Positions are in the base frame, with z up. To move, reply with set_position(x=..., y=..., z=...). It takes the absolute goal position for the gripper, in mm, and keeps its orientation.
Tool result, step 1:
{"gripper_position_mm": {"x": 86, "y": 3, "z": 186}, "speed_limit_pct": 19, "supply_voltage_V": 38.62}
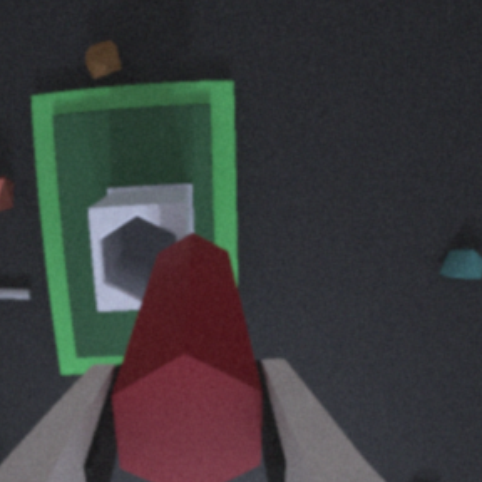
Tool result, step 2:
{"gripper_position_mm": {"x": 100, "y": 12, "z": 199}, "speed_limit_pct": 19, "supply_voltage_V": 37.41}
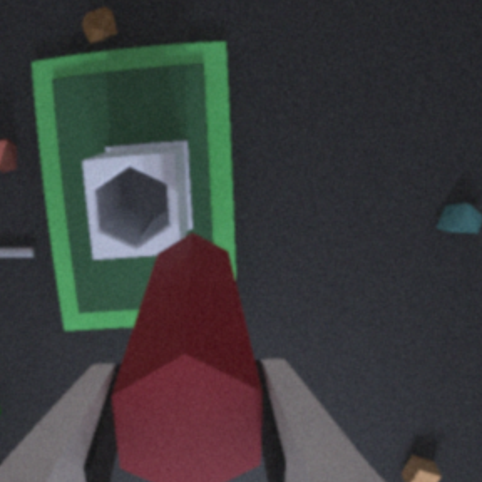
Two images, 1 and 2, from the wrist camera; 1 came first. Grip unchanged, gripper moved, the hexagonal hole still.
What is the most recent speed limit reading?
19%
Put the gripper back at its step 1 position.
set_position(x=86, y=3, z=186)
